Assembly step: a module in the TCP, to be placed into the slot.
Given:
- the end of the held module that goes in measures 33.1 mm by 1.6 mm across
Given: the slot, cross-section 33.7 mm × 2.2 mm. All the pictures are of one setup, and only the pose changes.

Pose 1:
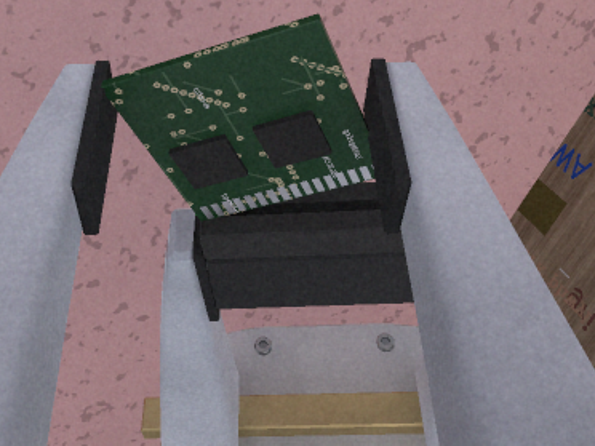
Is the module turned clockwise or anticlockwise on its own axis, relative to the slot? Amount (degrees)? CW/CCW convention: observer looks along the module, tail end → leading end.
1.2° anticlockwise

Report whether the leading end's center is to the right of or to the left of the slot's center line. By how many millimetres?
5 mm left

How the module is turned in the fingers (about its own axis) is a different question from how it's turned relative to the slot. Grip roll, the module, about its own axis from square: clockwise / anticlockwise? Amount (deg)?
0.0°
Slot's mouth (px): [319, 206]
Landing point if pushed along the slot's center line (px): [292, 213]
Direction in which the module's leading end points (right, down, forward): [0.38, 0.68, 0.63]
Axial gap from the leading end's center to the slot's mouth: 5 mm

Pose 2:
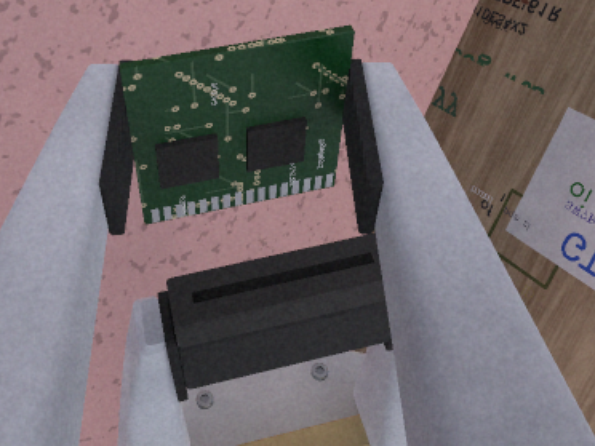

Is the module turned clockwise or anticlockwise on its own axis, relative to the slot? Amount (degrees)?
0.9° anticlockwise

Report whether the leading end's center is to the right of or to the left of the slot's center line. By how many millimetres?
7 mm left

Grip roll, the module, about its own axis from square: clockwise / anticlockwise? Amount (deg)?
13.6° anticlockwise

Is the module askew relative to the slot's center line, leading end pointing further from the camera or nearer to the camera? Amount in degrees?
0.4° nearer
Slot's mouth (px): [284, 277]
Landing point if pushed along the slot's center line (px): [243, 254]
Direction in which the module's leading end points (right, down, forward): [0.01, 0.73, 0.68]
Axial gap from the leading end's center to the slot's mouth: 16 mm

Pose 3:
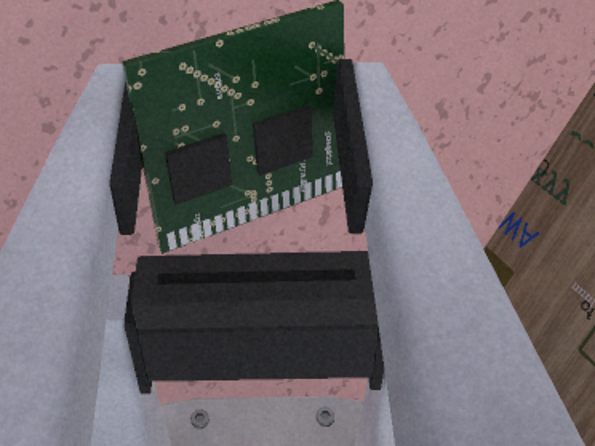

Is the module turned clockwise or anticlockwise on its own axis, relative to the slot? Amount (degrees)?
23.6° anticlockwise

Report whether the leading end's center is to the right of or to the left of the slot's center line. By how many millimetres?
0 mm

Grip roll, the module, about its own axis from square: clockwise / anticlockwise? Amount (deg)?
23.2° anticlockwise

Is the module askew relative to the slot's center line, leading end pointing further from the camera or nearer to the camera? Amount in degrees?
6.2° nearer
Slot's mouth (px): [255, 276]
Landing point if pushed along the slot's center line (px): [256, 258]
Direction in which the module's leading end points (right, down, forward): [0.08, 0.84, 0.54]
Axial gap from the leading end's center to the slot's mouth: 11 mm

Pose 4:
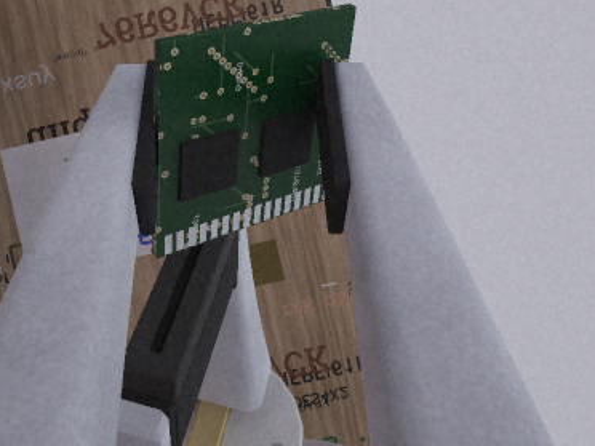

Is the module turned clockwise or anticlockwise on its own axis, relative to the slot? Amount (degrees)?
43.1° clockwise

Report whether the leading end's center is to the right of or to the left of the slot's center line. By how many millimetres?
11 mm right

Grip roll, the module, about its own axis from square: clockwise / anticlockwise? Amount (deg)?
32.3° anticlockwise

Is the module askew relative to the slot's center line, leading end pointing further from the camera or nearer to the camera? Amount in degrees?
11.2° nearer
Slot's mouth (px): [185, 275]
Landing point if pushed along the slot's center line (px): [242, 316]
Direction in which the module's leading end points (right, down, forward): [-0.06, 0.90, 0.43]
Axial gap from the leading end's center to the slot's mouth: 25 mm

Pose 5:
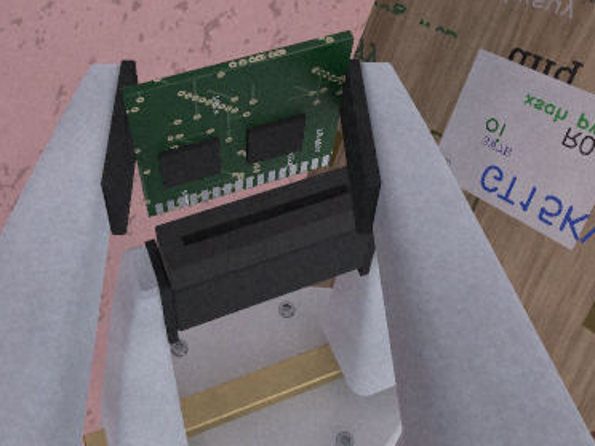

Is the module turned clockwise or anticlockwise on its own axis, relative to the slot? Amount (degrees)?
2.5° clockwise

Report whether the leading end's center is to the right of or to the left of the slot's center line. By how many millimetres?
5 mm left

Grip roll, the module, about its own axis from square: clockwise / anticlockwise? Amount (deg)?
17.8° anticlockwise

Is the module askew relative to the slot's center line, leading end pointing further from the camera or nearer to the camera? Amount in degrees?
6.0° further
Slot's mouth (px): [268, 213]
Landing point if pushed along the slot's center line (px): [240, 224]
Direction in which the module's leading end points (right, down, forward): [0.01, 0.61, 0.79]
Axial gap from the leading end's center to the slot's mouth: 12 mm

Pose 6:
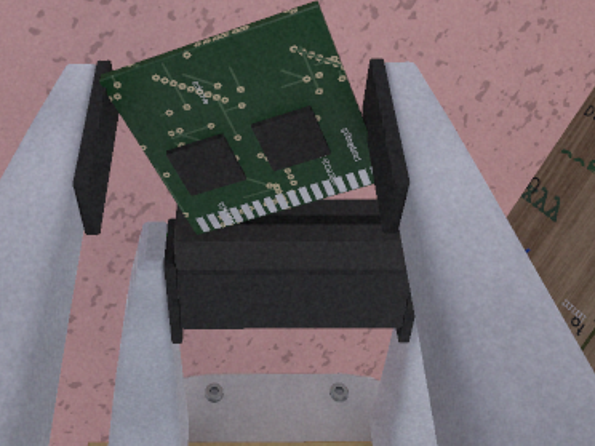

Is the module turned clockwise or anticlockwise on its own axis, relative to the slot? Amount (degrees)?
1.4° anticlockwise

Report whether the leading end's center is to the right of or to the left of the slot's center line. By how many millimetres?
1 mm left

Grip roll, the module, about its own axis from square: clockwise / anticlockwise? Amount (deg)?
1.3° anticlockwise
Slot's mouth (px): [294, 219]
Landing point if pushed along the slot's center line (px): [287, 233]
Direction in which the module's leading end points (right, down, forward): [0.37, 0.75, 0.55]
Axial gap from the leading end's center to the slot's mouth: 7 mm
